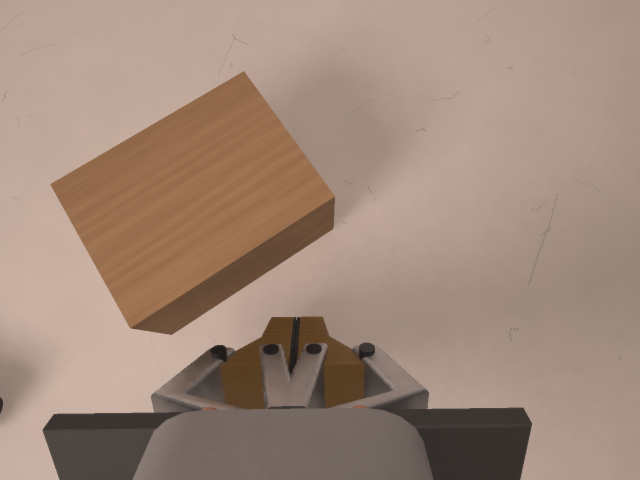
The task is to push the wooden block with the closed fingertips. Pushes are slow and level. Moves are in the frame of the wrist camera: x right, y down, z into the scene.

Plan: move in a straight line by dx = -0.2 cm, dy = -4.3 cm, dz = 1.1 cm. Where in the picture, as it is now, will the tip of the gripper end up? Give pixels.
(294, 213)

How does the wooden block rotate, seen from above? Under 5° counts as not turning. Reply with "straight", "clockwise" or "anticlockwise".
anticlockwise

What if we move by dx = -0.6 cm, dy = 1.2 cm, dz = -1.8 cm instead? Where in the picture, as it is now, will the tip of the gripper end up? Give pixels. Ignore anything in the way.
(274, 394)
